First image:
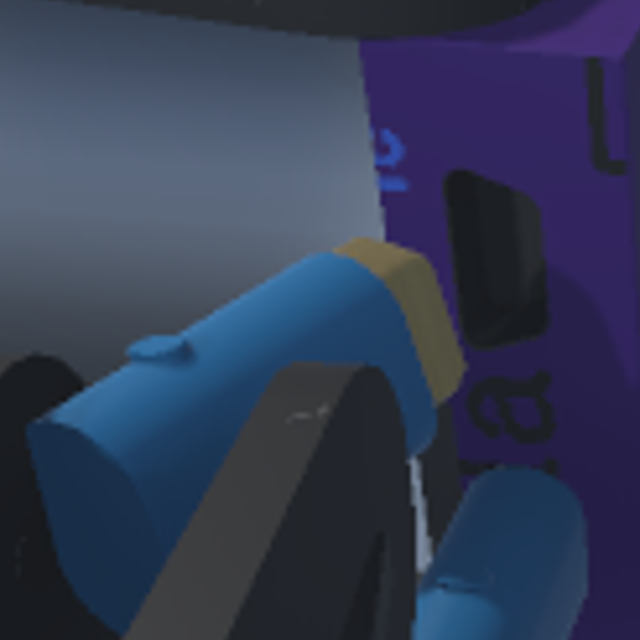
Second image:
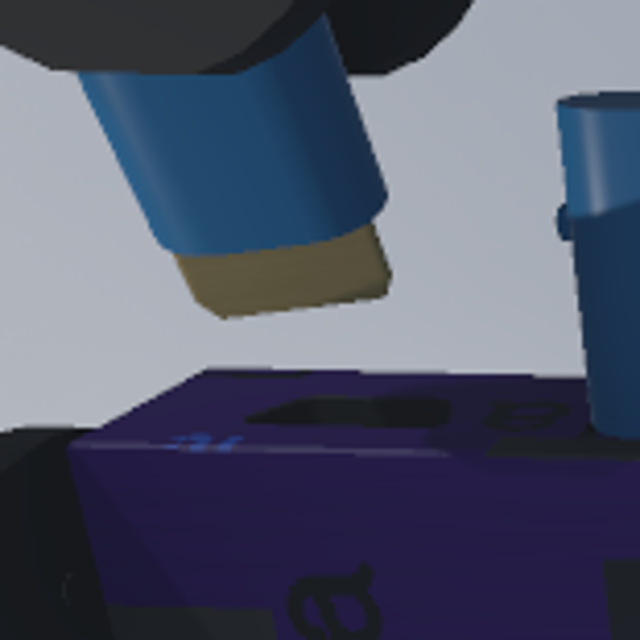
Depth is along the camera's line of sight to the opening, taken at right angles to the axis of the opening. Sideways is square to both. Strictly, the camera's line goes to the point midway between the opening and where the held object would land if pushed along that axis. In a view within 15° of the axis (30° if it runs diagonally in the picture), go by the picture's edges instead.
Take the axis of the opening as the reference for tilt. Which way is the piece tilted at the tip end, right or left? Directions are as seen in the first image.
Right
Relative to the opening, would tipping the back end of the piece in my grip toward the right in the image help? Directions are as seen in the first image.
Yes
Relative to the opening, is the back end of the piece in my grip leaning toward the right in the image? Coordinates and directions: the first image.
No
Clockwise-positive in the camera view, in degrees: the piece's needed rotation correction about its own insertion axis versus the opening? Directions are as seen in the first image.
14°
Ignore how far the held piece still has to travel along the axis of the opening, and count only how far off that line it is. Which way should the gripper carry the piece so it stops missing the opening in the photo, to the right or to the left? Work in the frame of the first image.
It should carry it to the right.
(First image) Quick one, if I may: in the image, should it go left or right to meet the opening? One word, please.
right
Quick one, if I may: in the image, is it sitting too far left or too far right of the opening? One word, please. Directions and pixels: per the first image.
left
